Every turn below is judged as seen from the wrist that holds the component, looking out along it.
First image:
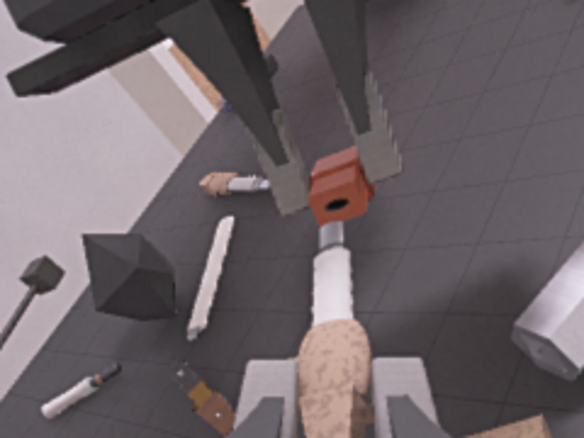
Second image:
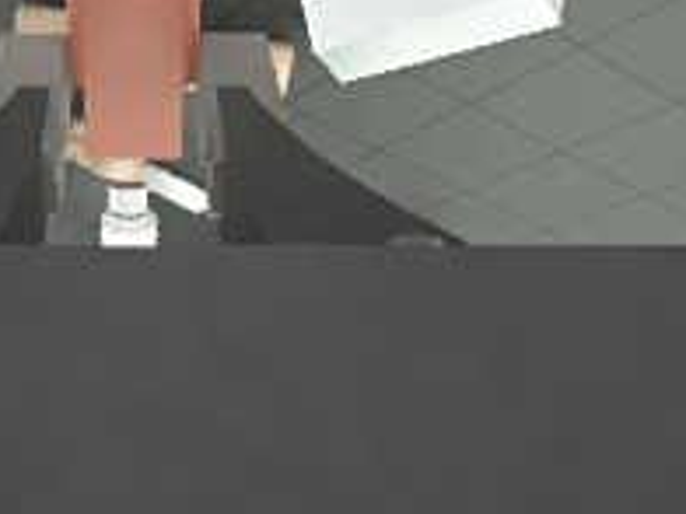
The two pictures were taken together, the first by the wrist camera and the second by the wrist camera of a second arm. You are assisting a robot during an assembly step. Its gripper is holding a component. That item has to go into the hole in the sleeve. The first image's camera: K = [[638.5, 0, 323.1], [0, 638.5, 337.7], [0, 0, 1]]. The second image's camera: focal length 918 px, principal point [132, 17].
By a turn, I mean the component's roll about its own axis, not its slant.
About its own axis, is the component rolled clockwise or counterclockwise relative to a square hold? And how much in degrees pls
counterclockwise, 22°
